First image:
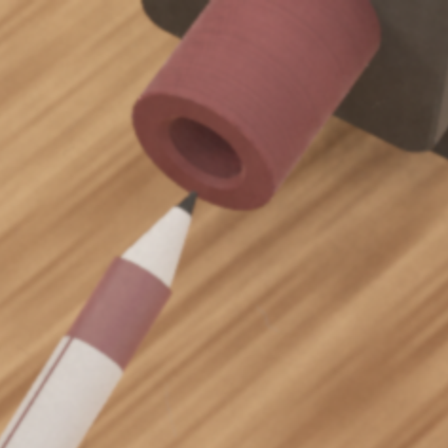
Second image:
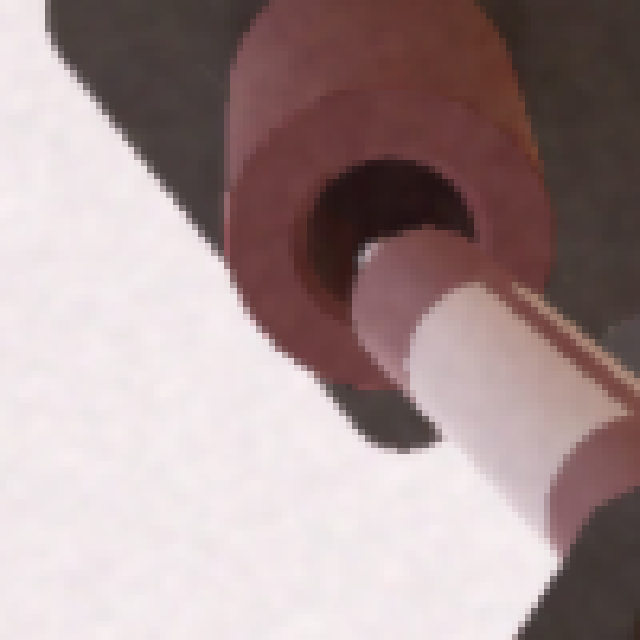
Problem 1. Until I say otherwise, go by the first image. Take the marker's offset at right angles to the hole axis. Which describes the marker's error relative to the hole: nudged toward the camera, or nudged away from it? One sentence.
It's nudged toward the camera.

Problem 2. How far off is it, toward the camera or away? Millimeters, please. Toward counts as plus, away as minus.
+1 mm

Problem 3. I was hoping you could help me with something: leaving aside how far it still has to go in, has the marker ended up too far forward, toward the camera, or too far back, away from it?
forward

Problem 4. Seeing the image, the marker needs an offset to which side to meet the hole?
The left

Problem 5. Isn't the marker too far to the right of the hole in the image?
Yes

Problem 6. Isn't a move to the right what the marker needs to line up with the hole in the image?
No

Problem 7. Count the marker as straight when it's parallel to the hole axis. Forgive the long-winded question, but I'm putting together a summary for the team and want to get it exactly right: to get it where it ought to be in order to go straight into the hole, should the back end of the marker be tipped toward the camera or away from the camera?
Toward
